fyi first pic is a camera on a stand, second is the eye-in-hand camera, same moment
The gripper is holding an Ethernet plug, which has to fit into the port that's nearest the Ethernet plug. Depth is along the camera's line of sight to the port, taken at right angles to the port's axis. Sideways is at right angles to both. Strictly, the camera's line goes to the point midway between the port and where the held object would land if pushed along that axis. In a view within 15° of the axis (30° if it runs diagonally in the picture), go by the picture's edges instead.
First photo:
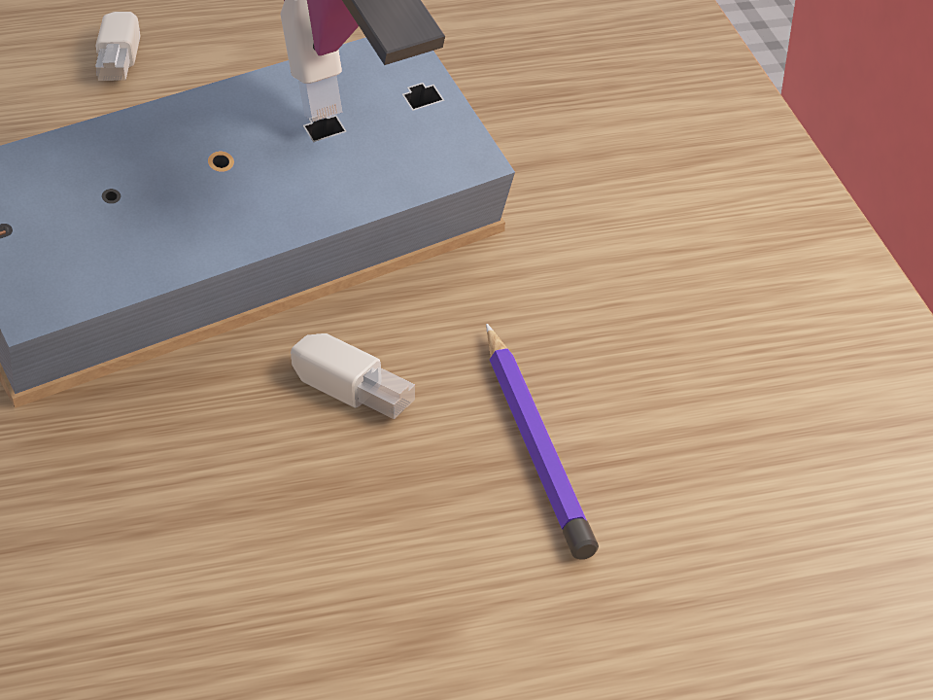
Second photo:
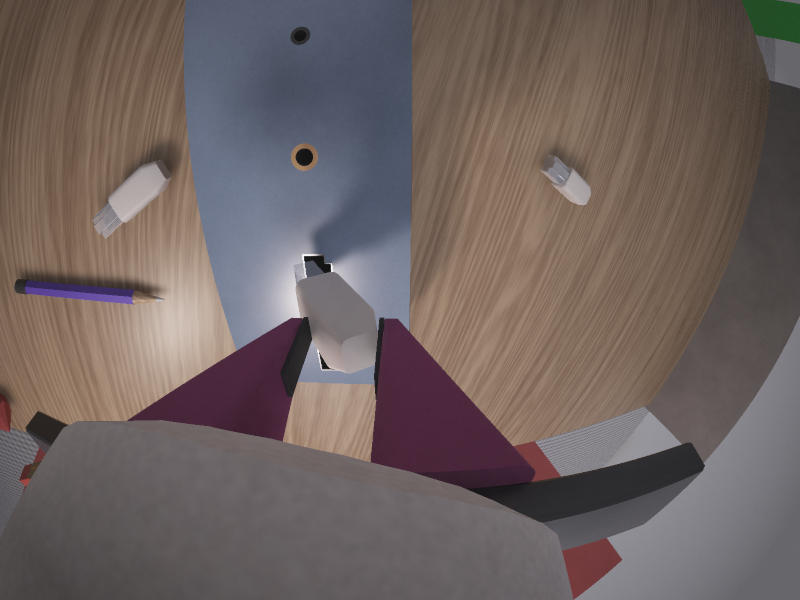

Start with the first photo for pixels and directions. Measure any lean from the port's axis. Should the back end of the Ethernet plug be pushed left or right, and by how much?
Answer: Right, 16.6°
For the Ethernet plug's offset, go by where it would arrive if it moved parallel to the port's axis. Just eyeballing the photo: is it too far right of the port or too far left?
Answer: It's too far left.
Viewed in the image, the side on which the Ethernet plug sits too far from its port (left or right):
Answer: Left
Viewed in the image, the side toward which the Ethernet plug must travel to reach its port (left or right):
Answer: Right
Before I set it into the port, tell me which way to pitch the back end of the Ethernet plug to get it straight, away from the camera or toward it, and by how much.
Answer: Toward the camera by 26.4°
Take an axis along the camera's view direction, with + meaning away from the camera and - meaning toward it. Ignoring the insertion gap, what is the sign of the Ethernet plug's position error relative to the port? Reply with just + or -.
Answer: -
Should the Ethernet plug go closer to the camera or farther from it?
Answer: Farther
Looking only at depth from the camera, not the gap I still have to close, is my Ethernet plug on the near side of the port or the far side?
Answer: It's on the near side.
